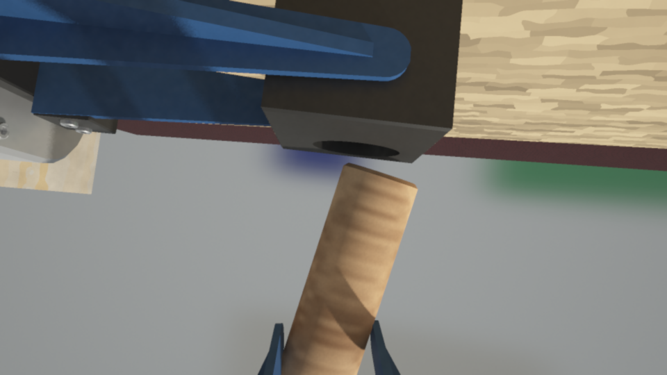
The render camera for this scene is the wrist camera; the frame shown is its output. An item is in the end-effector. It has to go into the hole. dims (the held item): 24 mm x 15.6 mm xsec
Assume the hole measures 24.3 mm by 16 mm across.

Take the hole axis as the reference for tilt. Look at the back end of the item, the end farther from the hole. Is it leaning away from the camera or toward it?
Away
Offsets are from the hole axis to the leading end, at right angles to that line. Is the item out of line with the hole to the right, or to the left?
right
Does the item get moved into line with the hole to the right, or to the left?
left
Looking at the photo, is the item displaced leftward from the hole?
No
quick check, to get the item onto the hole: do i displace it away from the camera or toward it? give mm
toward the camera, 10.2 mm
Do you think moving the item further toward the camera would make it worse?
No
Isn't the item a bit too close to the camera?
No
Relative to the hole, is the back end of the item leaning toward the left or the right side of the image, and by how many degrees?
Toward the left side, 12.0 degrees
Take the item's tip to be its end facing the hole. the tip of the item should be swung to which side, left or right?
left
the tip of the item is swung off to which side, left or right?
right
